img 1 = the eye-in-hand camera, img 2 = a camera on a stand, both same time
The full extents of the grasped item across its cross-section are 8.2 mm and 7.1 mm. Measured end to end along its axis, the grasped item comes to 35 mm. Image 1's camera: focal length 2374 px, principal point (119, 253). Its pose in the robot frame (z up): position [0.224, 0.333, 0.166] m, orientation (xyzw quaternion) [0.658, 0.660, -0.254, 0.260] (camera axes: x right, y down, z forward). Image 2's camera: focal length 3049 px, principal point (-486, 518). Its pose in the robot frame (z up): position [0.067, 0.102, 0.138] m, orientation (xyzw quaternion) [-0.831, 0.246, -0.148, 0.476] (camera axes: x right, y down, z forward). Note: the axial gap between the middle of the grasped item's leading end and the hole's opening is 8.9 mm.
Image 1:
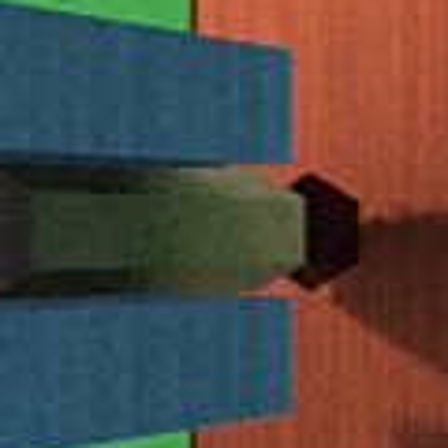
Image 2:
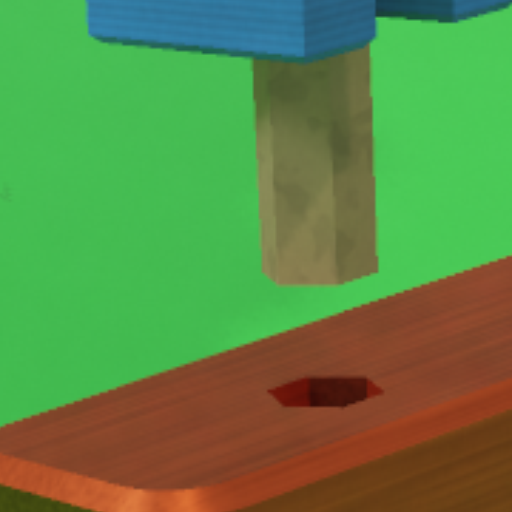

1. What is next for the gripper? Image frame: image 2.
It's lined up and straight, so slide it straight in.

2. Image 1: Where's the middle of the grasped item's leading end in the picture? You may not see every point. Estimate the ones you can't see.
(255, 230)

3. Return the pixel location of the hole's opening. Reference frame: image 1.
(310, 232)

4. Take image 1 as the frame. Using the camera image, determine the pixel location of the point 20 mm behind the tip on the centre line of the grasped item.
(110, 230)

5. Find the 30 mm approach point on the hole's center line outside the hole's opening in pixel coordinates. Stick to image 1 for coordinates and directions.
(103, 231)

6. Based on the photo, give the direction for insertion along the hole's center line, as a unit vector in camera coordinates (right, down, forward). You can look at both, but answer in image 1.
[0.47, -0.01, 0.88]

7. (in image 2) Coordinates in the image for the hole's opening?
(325, 391)

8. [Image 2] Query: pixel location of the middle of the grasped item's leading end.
(319, 272)

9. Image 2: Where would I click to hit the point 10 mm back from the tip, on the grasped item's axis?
(313, 134)

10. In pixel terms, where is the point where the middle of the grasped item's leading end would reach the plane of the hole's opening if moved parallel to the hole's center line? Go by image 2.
(325, 391)

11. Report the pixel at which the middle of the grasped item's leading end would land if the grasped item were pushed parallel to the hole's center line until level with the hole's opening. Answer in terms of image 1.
(309, 231)
